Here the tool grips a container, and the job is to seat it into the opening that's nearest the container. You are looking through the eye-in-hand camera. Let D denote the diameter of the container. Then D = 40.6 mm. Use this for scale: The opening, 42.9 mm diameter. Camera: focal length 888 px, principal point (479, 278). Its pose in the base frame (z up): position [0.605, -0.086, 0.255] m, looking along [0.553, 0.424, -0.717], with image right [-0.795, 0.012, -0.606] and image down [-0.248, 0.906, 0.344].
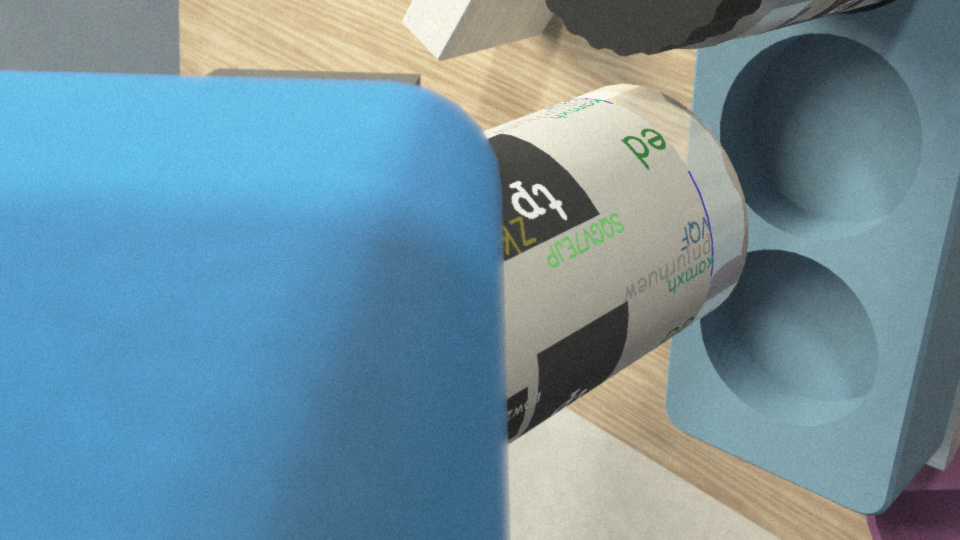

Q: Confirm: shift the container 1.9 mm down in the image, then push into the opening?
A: No. Swing the container's tail end 6 deg toward the camera, pivoting on its leading end. Then make that move, and push it straight in.

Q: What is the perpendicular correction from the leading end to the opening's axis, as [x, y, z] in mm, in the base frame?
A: [-1.3, 1.4, 0.2]

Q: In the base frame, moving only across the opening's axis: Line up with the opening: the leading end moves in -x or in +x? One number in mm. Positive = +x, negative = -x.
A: -1.3

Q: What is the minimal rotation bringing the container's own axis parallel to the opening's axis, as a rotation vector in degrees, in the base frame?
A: [5, -4, -1]

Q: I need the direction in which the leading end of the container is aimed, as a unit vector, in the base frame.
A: [-0.19, -0.09, -0.98]
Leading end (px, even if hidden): (647, 203)
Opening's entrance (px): (812, 140)
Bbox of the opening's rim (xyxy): [719, 33, 921, 239]
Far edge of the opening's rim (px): (729, 177)
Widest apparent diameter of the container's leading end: 222 px
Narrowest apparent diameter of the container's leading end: 164 px
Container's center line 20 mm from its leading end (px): (564, 245)
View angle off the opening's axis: 28 deg
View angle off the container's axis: 44 deg
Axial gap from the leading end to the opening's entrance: 57.3 mm
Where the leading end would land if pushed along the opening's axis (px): (807, 132)
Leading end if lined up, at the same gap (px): (653, 213)
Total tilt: 6 deg
